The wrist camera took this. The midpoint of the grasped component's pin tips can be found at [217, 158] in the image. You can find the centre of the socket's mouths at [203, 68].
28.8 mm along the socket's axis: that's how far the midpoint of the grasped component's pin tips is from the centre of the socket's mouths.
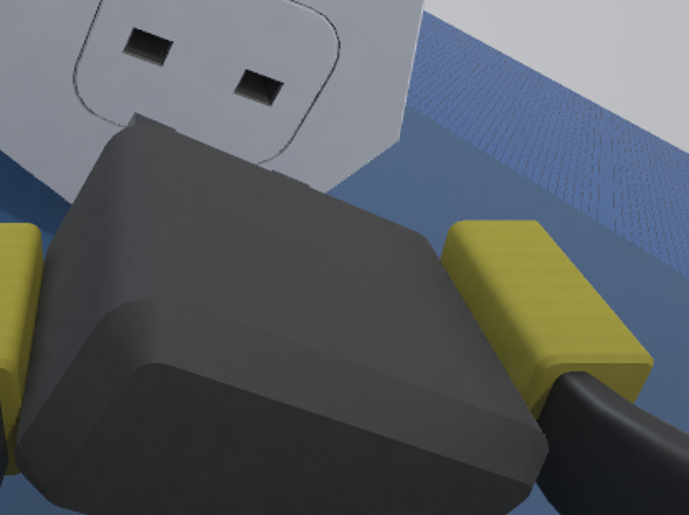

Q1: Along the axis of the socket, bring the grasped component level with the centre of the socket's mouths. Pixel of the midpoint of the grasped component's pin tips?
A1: [203, 68]
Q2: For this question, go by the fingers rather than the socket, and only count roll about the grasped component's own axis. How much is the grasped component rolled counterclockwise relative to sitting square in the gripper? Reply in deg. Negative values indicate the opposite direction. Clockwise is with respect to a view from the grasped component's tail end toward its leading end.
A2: -26
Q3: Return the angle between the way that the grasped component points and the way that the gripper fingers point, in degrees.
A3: 0 degrees
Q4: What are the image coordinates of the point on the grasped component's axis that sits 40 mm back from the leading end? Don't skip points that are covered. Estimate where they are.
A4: [273, 421]
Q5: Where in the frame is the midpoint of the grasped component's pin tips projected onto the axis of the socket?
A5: [217, 157]
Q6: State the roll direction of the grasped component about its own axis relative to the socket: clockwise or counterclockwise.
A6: clockwise
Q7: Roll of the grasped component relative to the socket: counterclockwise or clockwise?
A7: clockwise
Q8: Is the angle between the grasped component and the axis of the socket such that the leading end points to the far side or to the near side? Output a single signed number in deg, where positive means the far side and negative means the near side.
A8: -1
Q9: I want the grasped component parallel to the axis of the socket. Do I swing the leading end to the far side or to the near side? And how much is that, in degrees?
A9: far side, 1 degree
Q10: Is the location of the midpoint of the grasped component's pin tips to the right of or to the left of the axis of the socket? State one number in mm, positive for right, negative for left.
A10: 0
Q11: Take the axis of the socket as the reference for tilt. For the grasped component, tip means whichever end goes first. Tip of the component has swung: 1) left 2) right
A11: 1
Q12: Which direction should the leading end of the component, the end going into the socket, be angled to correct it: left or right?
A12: right
